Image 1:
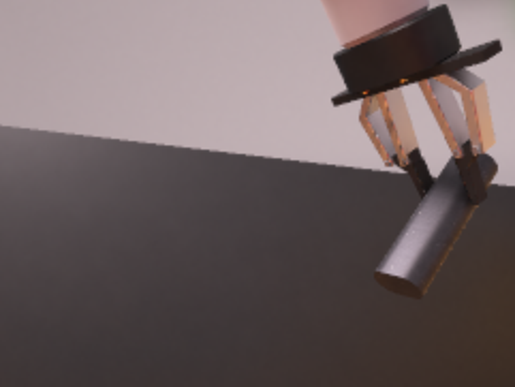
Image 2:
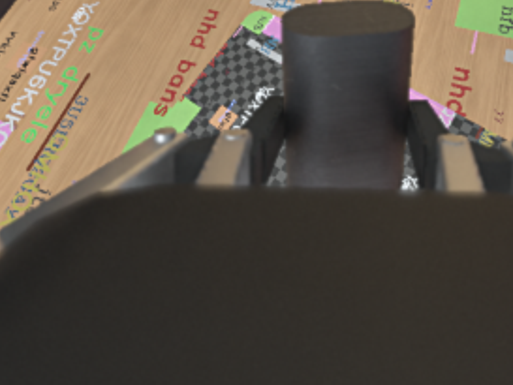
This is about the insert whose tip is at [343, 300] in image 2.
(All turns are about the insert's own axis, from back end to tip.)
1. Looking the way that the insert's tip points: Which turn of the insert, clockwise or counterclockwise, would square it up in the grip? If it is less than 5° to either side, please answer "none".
Clockwise
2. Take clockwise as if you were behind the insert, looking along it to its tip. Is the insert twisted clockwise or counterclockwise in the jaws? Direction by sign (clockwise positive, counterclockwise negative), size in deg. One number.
-14
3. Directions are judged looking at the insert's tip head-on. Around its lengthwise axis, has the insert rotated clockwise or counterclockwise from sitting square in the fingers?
Clockwise
